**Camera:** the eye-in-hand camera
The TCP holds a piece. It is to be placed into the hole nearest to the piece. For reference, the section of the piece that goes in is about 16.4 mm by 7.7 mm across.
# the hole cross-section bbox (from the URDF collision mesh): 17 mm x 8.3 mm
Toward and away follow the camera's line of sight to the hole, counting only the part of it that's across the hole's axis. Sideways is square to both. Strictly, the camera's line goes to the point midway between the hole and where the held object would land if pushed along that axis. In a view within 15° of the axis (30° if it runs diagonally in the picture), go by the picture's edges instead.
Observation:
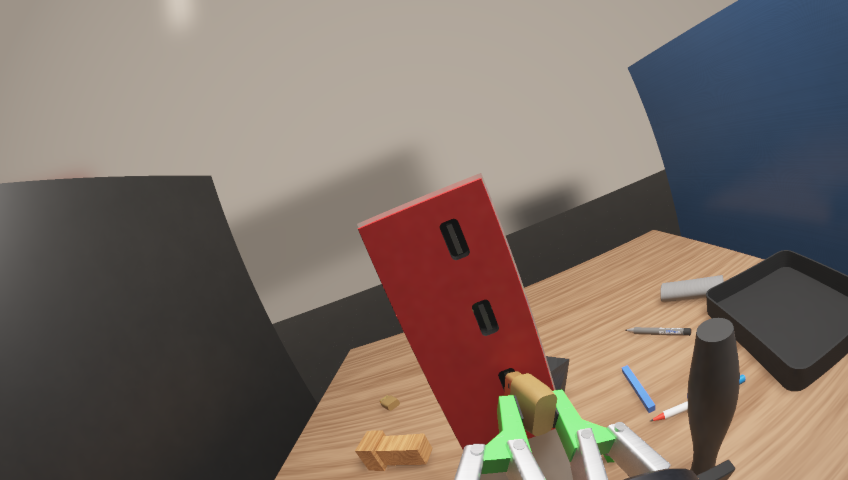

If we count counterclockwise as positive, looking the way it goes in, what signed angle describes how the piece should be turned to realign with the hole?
21.8°
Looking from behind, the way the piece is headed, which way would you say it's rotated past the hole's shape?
Clockwise.
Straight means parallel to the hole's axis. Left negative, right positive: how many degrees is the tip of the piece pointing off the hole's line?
-18.5°
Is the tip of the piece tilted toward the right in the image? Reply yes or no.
no
